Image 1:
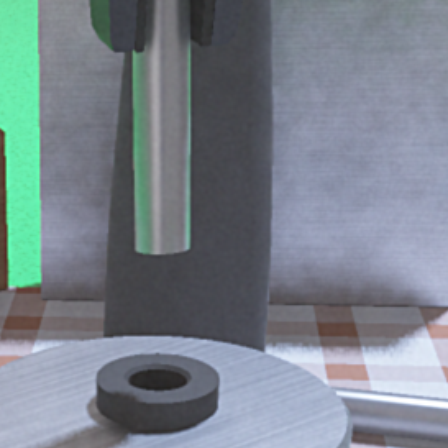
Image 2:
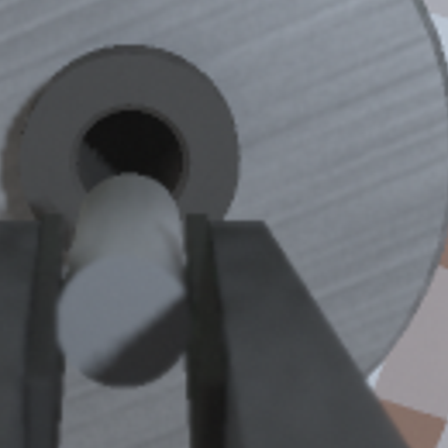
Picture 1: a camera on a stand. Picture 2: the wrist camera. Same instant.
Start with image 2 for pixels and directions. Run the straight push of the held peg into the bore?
No. Tilt the held peg's back end 7 degrees toward the bottom of the picture, pivoting on its tip. Then slide it straight in.

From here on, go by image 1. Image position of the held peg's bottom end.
(162, 248)

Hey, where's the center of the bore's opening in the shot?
(157, 377)

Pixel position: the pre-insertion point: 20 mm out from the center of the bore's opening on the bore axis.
(162, 260)

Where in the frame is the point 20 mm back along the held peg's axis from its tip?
(161, 116)

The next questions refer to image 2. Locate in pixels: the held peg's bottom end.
(129, 225)

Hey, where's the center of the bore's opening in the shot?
(129, 164)

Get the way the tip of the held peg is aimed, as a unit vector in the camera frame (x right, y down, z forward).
[0.03, -0.21, 0.98]

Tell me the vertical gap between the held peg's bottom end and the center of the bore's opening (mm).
22 mm

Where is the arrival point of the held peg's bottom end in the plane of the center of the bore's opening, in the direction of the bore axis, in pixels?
(129, 164)

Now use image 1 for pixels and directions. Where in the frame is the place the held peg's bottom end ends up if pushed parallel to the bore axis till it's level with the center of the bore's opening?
(157, 377)
